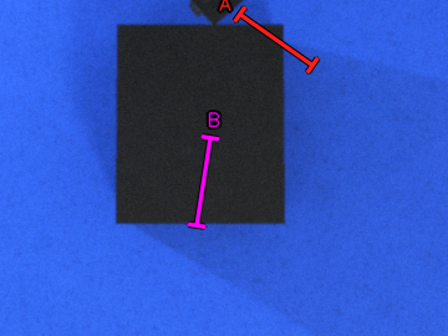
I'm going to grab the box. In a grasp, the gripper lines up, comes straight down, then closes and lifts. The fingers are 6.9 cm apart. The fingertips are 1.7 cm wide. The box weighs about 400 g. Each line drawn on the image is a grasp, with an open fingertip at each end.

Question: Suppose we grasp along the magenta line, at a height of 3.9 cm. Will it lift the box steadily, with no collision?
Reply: No.
